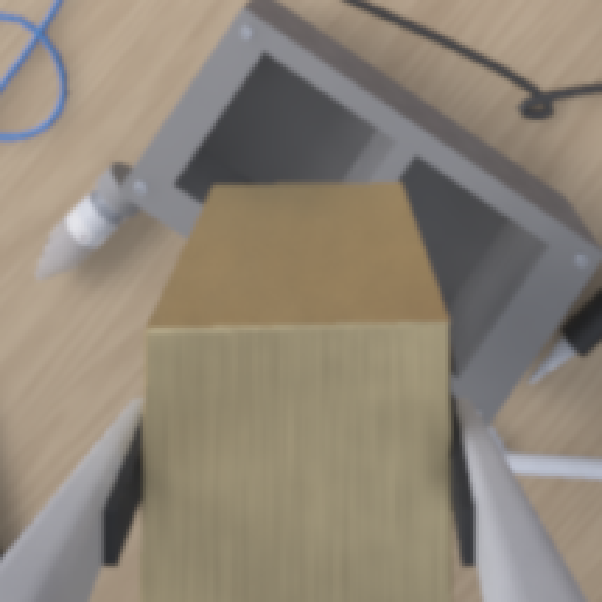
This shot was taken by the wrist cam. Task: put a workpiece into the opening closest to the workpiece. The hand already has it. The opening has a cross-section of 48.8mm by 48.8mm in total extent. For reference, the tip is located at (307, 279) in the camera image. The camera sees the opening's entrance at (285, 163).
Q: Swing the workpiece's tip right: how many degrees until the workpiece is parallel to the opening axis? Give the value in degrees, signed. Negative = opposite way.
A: 2
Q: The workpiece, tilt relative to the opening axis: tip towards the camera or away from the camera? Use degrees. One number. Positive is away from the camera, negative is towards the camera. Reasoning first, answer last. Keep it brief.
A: Tip at (307, 279)
50 mm back along its center line: (302, 390)
If it were straight, that would be at (290, 412)
The difference has a component of 23.1 px towards the camera
At about 5.42 px/mm, that's 23.1 / 5.42 = 4.3 mm
Its rear end leans asin(4.3 / 50) = 5° that way, so its tip points away from the camera
Final answer: 5
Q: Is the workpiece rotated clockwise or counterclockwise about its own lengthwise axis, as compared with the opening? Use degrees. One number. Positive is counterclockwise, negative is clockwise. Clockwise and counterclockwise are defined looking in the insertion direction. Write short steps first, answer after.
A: Across its tip, its midline runs from (214, 281) to (399, 278)
Matched to the opening, that would run from (231, 227) to (384, 332)
So it's rolled about 34° counterclockwise
Final answer: 34
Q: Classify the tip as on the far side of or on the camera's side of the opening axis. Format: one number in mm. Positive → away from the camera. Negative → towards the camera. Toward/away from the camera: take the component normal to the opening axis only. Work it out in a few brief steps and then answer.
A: Tip at (307, 279), opening at (285, 163)
Gap along the axis ≈ 42.1 mm
Pushed straight in, it lands at (316, 211)
Its miss has a component of 41.4 px away from the camera
Scale that way ≈ 3.32 px/mm
Offset = 41.4 / 3.32 = 12.5 mm
Final answer: 12.5
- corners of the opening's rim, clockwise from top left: (263, 50), (397, 141), (306, 275), (172, 184)
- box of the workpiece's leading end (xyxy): [213, 183, 400, 379]
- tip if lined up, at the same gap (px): (269, 221)
